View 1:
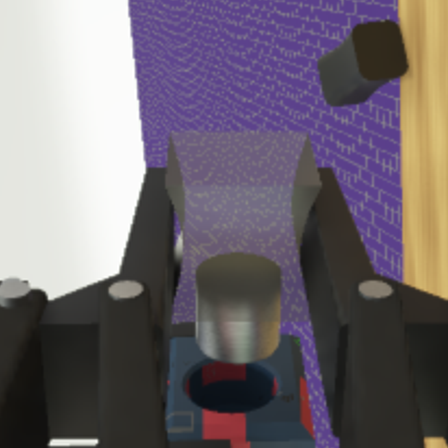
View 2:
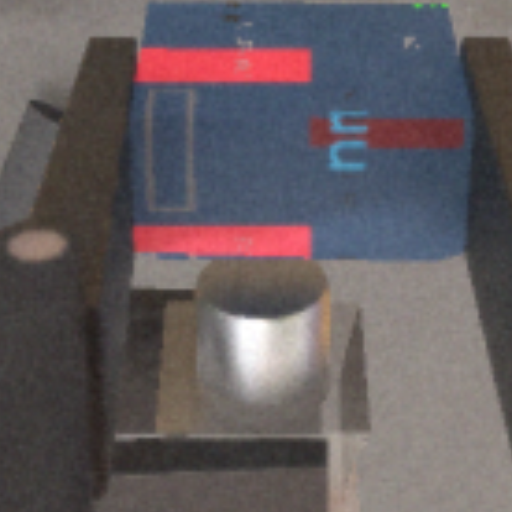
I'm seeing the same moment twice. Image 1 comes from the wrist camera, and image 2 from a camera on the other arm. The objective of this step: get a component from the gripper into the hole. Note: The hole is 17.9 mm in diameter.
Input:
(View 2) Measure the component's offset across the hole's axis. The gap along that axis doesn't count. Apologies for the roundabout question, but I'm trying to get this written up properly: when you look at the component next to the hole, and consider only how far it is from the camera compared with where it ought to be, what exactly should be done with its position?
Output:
Move it closer to the camera
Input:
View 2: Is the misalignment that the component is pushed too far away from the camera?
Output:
Yes
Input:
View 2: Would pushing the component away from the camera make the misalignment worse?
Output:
Yes
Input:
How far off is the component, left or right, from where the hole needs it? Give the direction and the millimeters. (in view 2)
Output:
2 mm left
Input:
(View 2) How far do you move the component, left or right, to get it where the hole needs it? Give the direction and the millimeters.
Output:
2 mm right
